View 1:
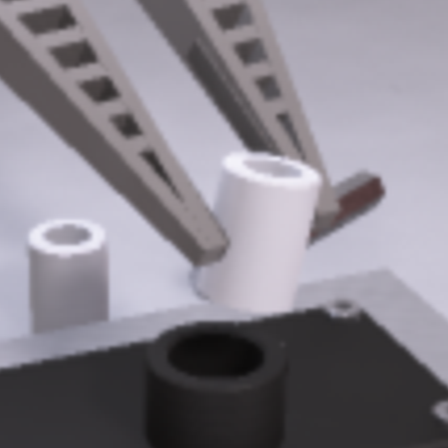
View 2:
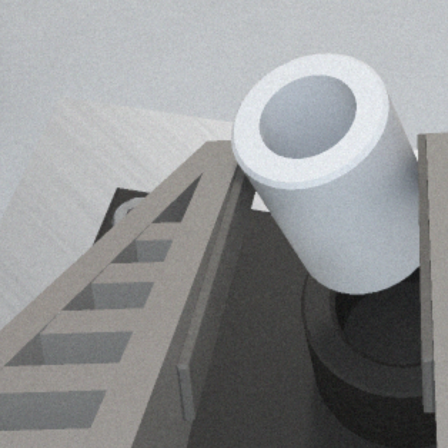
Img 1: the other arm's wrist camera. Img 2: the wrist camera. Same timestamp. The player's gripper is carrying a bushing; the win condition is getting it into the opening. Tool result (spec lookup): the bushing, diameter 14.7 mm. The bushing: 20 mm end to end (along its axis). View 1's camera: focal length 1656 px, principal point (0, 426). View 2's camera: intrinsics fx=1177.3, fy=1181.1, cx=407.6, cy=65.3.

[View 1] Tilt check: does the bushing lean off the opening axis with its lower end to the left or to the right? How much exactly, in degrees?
Left, 10°
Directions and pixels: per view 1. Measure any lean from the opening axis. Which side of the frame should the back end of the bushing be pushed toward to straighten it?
Left
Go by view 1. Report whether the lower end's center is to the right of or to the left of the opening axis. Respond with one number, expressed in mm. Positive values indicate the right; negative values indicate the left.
4
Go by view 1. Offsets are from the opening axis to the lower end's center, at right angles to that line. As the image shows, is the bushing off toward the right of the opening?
Yes
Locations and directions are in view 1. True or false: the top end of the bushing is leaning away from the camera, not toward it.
True
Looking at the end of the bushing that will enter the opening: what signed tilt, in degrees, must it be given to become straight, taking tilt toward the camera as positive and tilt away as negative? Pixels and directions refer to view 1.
-7°
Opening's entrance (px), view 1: (216, 353)
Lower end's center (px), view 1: (245, 294)
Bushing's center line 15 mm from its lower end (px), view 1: (265, 199)
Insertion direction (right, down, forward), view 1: [0.04, 0.85, 0.52]
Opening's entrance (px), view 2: (404, 296)
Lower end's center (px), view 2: (367, 228)
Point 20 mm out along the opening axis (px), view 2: (396, 195)
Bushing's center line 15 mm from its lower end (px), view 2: (323, 145)
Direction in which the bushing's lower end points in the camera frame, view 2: [0.24, 0.61, 0.76]
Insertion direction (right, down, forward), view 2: [0.03, 0.63, 0.78]
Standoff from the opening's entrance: 10 mm
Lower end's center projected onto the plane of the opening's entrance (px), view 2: (373, 277)
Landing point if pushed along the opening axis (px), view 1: (243, 353)
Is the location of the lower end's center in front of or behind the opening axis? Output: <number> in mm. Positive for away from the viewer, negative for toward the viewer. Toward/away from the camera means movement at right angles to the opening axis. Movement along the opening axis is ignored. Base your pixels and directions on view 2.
3
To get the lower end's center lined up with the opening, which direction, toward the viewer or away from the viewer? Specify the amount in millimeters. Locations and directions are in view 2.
Toward, 3 mm
